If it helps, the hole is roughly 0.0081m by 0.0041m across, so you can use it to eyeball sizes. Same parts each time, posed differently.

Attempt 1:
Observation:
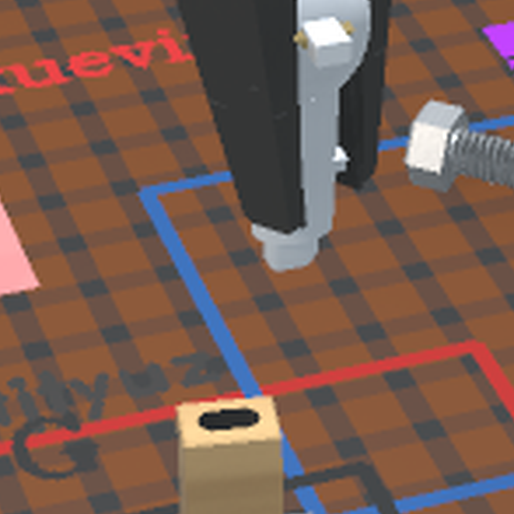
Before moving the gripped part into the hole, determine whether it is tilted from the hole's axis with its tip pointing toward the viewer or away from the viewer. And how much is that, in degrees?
0°

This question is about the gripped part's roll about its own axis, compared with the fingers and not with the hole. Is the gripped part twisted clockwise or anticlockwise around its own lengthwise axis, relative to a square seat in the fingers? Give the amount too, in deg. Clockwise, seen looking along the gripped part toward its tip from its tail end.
Clockwise, 30°

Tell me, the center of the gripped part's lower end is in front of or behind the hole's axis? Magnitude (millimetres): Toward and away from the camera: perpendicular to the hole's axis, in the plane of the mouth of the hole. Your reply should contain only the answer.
Behind, 3.8 mm

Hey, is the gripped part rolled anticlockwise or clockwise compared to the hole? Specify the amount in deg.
Anticlockwise, 12°

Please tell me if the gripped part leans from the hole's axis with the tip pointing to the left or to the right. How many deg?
Left, 2°

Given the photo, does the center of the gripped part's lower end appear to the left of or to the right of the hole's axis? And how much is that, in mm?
Right, 8.0 mm
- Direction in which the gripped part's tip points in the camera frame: [-0.04, 0.72, 0.69]

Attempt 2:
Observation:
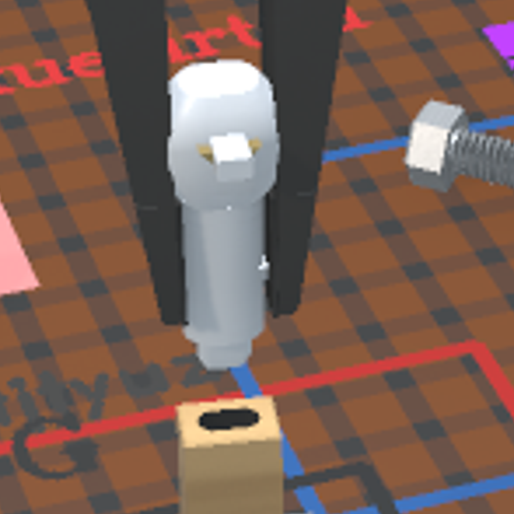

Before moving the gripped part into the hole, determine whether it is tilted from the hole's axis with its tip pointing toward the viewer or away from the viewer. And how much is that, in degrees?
0°

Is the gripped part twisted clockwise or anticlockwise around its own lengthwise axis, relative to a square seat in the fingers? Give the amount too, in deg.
Anticlockwise, 3°

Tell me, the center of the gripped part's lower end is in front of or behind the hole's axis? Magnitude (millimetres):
Behind, 2.2 mm

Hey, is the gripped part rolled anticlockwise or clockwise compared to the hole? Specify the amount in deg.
Anticlockwise, 3°

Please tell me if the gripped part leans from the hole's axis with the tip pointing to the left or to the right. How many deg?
0°

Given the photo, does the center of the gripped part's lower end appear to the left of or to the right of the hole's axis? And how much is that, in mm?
Left, 0.3 mm
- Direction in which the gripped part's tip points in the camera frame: [0.00, 0.73, 0.69]

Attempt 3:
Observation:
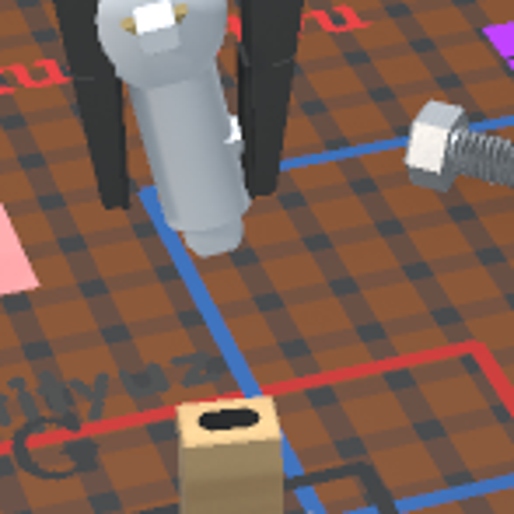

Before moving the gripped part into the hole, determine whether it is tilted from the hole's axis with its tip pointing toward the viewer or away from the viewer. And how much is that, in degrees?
Away, 1°

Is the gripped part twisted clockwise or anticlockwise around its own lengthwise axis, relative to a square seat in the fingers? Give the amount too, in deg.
0°

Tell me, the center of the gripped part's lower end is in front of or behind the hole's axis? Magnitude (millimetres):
In front, 3.8 mm

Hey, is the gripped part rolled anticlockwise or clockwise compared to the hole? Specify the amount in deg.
0°

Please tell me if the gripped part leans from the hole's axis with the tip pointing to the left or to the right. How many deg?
Right, 11°

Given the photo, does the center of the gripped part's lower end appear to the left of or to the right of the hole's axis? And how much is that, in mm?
Left, 0.8 mm
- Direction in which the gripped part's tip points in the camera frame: [0.19, 0.69, 0.70]

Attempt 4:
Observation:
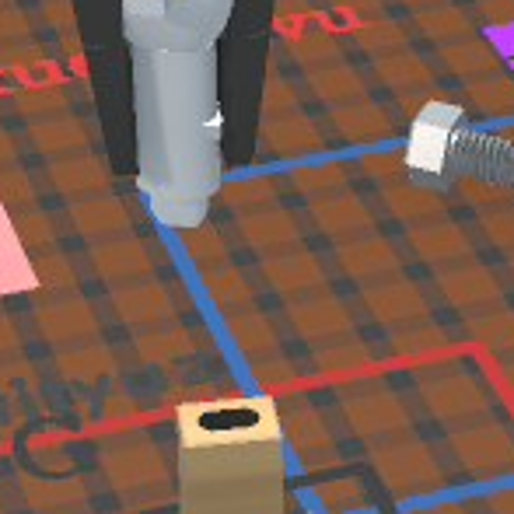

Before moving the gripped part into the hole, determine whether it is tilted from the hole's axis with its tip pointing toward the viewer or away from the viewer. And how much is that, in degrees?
0°

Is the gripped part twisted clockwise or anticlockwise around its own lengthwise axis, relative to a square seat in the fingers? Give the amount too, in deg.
Clockwise, 20°

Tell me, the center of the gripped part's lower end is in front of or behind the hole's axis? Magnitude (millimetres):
Behind, 4.2 mm

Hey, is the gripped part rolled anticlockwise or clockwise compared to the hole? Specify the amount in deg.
Clockwise, 20°

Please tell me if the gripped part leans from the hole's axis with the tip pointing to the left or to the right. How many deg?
0°

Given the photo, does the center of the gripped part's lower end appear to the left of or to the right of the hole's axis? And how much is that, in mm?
Left, 5.4 mm
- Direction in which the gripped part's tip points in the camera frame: [0.00, 0.73, 0.69]

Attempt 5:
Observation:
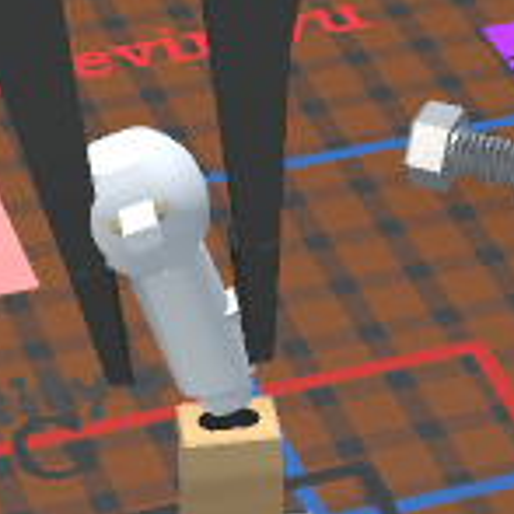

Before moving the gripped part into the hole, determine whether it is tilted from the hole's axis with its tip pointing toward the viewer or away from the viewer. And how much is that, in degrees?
Away, 2°

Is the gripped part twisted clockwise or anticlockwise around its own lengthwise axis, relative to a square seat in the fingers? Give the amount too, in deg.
0°

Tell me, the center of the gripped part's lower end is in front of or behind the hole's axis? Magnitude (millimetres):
In front, 0.1 mm

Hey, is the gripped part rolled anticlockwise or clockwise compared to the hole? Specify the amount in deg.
0°

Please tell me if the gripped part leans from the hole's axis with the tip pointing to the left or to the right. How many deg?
Right, 18°

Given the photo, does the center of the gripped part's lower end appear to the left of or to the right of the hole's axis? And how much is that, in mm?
Right, 0.4 mm
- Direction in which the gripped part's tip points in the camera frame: [0.30, 0.66, 0.68]

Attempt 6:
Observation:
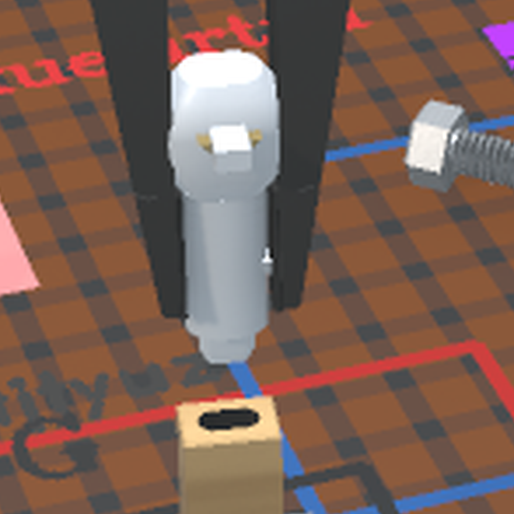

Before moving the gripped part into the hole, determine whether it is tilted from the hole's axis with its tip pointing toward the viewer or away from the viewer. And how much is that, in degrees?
0°

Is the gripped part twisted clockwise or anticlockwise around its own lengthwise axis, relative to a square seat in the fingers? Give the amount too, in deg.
Anticlockwise, 2°

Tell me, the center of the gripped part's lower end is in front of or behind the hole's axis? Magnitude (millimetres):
In front, 0.3 mm

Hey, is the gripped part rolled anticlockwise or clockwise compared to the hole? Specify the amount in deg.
0°

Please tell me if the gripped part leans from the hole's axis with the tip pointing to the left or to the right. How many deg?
0°

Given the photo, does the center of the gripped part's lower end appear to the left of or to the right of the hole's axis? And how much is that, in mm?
0.0 mm
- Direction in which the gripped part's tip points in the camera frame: [0.00, 0.73, 0.68]

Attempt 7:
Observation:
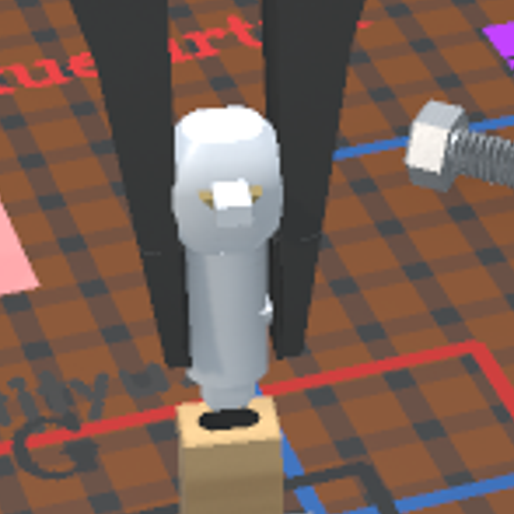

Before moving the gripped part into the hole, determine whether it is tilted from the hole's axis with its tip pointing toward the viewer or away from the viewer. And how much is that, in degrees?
0°

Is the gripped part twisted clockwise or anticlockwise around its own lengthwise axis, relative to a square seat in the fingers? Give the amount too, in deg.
0°

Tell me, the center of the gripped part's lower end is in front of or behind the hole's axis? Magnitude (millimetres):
0.0 mm

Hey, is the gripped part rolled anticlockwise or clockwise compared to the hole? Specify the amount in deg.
0°

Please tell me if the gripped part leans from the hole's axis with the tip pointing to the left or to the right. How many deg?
0°

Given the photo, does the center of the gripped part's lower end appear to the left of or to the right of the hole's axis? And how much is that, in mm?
0.0 mm
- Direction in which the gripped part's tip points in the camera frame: [0.00, 0.73, 0.69]

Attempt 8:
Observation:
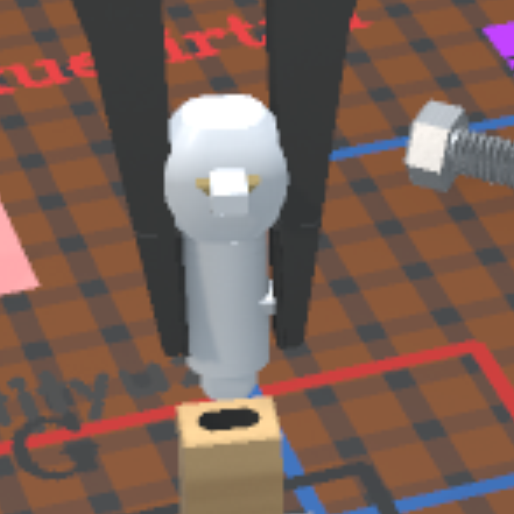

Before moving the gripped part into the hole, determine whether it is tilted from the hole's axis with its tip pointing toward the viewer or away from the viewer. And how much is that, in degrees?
0°

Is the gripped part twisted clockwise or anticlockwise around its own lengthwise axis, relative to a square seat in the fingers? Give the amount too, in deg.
0°

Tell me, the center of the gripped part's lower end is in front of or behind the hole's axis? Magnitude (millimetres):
In front, 1.4 mm

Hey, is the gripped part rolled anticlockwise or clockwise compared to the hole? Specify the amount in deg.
Clockwise, 3°

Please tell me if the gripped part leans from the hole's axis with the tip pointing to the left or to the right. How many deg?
0°

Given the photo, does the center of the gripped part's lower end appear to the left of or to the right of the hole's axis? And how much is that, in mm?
Right, 0.1 mm
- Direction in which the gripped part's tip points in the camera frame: [0.00, 0.73, 0.69]
